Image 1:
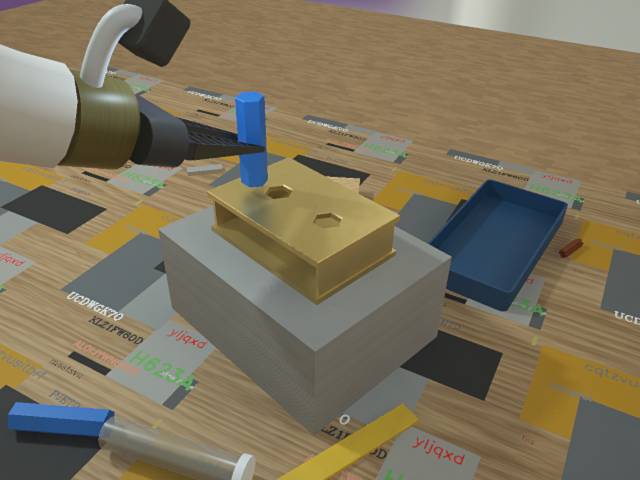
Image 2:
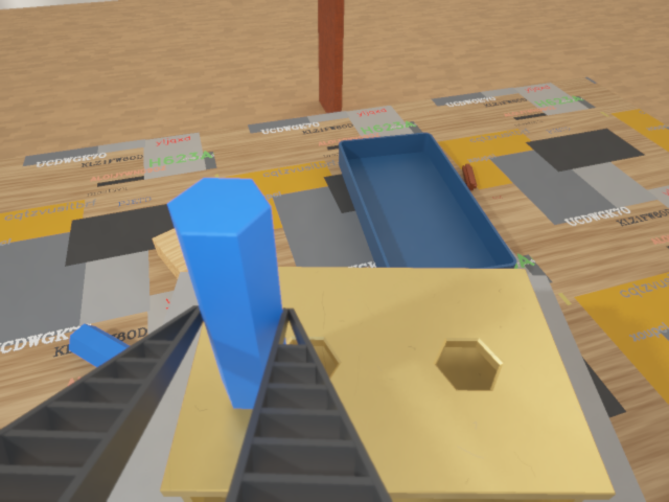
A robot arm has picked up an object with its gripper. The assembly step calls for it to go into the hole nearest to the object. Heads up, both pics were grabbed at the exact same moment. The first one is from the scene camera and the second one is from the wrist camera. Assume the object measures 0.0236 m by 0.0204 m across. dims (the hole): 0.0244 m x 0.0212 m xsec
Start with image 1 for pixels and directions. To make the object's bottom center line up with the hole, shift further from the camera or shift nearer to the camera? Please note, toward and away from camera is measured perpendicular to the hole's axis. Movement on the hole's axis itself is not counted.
nearer

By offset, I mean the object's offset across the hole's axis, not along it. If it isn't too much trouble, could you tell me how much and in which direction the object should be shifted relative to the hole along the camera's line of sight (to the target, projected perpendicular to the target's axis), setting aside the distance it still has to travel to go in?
4.6 mm toward the camera

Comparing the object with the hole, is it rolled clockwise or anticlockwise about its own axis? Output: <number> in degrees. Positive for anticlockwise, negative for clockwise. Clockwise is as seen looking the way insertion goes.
-1

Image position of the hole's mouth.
(278, 191)

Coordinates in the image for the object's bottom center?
(254, 181)

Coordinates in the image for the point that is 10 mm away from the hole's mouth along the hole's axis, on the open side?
(278, 181)

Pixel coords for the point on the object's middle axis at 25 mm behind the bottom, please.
(253, 155)

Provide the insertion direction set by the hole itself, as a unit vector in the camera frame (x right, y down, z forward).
[-0.02, 0.81, 0.59]

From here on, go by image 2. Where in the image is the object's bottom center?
(256, 381)

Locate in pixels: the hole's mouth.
(306, 361)

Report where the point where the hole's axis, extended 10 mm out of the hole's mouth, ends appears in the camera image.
(305, 346)

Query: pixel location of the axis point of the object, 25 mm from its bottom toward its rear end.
(247, 339)

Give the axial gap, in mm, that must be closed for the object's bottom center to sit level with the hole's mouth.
8.3 mm

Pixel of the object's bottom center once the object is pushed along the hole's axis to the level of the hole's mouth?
(258, 393)

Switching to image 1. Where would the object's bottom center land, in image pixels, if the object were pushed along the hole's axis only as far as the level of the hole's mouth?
(255, 189)

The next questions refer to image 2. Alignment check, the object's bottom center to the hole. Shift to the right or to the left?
right

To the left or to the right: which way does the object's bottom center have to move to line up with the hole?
right
